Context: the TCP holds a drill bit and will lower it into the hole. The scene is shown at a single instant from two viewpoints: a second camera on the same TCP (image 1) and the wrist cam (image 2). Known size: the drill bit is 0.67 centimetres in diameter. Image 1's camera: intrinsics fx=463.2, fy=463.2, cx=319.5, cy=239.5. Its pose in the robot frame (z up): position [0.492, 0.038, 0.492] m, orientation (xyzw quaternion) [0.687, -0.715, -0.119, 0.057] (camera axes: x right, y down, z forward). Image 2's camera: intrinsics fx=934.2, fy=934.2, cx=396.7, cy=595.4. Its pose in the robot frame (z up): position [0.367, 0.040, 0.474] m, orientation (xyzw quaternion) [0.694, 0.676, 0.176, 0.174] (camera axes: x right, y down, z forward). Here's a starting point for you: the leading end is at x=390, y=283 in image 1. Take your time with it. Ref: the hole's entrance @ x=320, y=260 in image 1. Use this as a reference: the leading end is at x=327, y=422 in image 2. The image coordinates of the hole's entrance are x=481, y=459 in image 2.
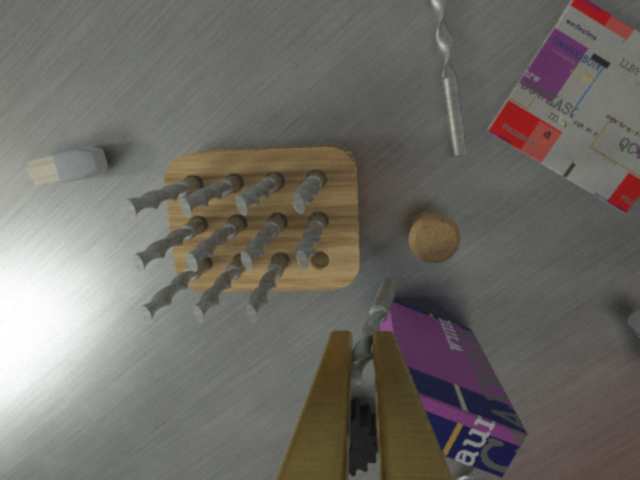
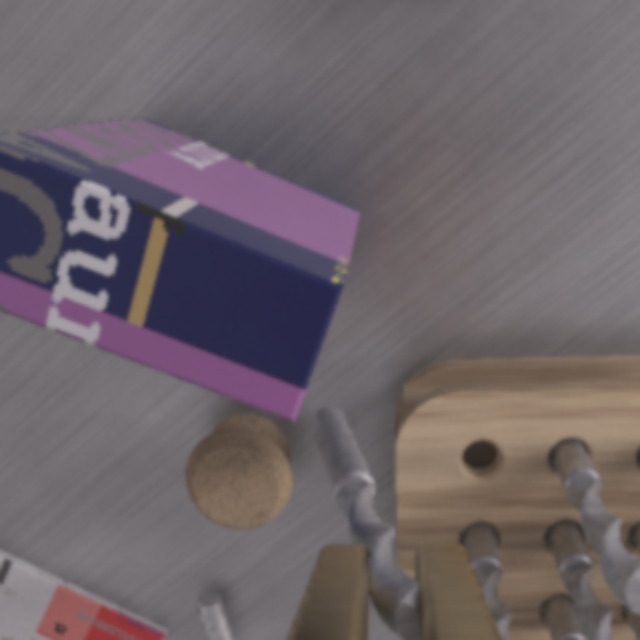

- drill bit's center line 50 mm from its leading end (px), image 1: x=371, y=332
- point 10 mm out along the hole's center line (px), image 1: x=318, y=267
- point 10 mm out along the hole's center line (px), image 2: x=485, y=478
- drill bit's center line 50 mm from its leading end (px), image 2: x=371, y=532
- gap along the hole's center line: 4 mm
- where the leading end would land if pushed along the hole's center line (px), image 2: x=328, y=415
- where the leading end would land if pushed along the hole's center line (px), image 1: x=389, y=280

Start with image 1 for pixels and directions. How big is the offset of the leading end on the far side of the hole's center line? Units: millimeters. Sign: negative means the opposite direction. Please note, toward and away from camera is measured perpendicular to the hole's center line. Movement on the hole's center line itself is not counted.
+8

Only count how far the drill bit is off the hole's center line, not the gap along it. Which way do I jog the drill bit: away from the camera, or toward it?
toward

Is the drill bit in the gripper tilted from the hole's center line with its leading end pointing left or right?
right

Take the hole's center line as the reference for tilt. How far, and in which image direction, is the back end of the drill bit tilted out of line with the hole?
11° to the left

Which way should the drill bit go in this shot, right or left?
It should go left.

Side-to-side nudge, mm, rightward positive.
-31 mm

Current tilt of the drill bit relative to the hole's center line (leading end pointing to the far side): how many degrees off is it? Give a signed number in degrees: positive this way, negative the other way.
0

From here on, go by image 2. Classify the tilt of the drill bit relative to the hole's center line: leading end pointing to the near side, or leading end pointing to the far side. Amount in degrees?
near side, 1°
